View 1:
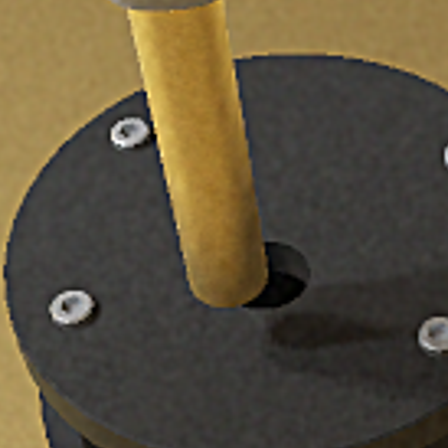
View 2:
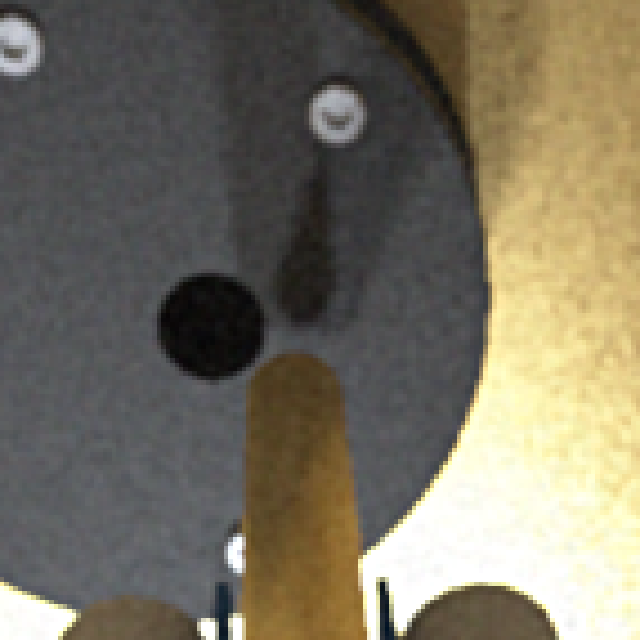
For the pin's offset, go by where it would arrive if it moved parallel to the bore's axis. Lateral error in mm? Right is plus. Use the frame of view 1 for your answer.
-4.6 mm
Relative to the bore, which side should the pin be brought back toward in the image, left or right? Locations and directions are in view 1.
Right
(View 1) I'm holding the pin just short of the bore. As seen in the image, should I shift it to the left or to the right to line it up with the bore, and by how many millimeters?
To the right, 4.6 mm
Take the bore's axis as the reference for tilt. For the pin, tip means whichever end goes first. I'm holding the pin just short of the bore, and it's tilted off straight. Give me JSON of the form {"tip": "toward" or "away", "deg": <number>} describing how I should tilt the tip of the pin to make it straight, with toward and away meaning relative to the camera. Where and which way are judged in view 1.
{"tip": "toward", "deg": 4}
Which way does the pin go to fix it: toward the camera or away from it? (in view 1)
Away from the camera, 8.8 mm.
